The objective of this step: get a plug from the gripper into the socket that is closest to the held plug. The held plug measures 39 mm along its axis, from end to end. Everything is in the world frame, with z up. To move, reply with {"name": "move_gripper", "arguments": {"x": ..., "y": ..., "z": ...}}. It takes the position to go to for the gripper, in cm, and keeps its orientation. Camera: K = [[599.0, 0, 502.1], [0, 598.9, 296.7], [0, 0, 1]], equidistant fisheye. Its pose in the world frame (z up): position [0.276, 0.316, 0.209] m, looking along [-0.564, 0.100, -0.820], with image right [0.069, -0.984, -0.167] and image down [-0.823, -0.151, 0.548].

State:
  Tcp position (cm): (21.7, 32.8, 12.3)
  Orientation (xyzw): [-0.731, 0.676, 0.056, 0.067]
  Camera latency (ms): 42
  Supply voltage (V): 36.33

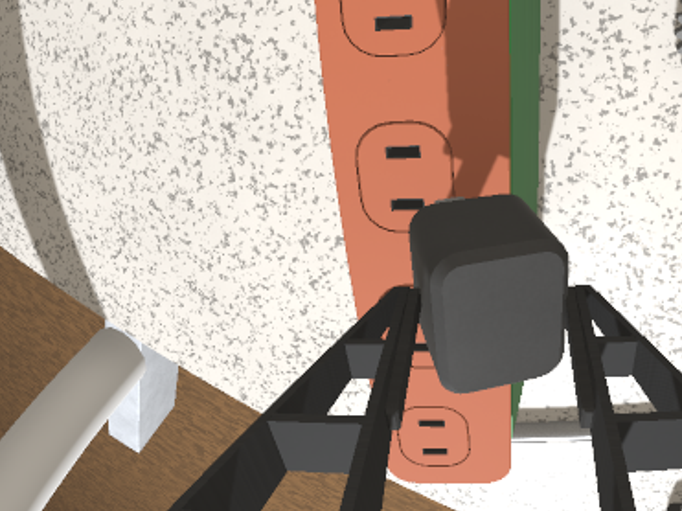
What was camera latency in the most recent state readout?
42 ms
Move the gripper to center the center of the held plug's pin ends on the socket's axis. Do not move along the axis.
{"name": "move_gripper", "arguments": {"x": 22.5, "y": 33.9, "z": 12.5}}
